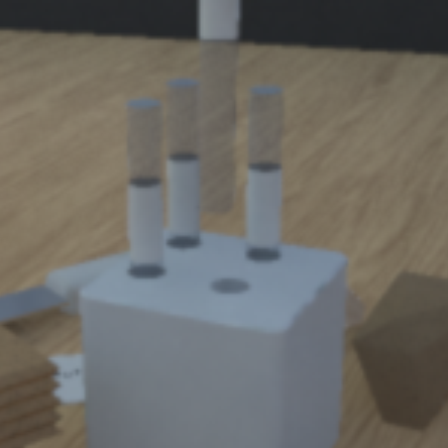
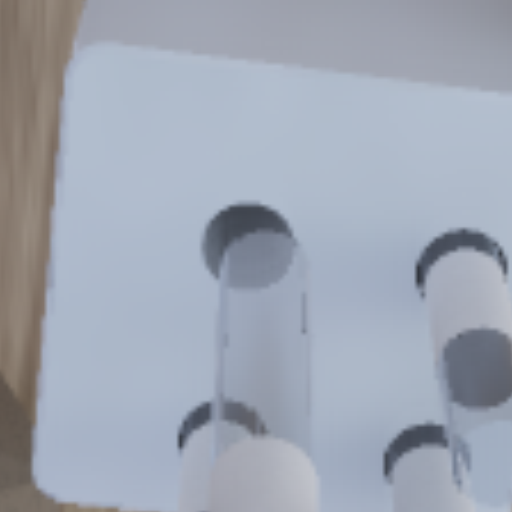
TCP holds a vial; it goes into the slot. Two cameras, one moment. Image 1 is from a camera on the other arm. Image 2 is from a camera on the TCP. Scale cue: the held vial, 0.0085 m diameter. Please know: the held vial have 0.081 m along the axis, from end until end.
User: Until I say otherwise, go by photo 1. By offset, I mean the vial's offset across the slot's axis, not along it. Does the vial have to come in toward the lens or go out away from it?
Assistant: out
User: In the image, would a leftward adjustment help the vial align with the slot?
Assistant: No
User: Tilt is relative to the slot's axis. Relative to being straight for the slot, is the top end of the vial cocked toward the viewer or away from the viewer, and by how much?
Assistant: Away from the viewer, 3°
